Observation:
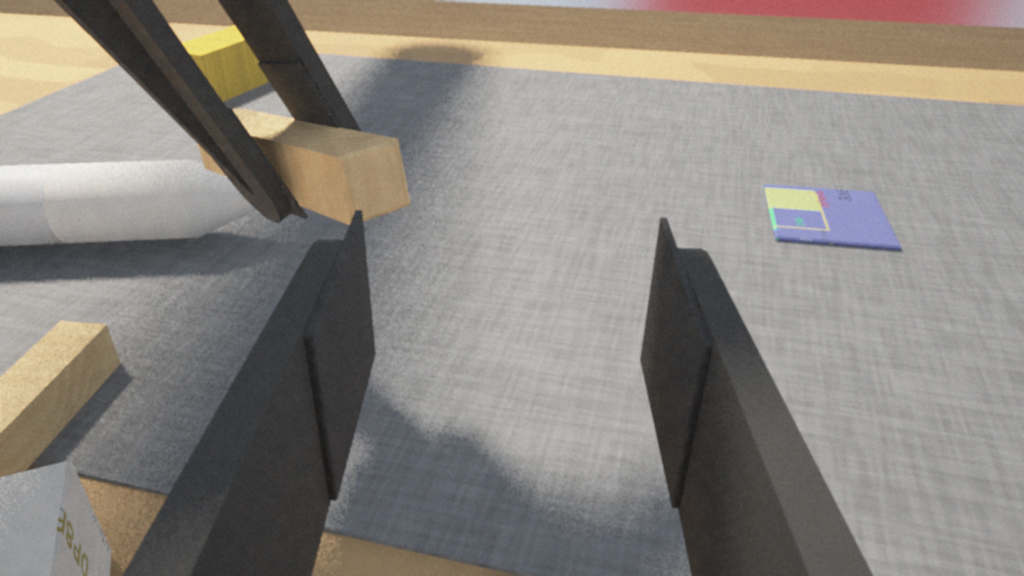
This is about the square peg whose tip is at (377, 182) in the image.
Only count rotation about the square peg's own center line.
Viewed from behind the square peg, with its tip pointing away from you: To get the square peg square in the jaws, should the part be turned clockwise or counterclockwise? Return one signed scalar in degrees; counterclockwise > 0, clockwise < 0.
-20
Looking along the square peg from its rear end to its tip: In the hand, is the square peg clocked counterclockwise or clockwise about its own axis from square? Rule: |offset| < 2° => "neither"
Counterclockwise
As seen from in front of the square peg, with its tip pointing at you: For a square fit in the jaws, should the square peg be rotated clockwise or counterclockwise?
Counterclockwise
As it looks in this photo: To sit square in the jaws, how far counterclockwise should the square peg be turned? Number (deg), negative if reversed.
20
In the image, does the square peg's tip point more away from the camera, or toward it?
Toward
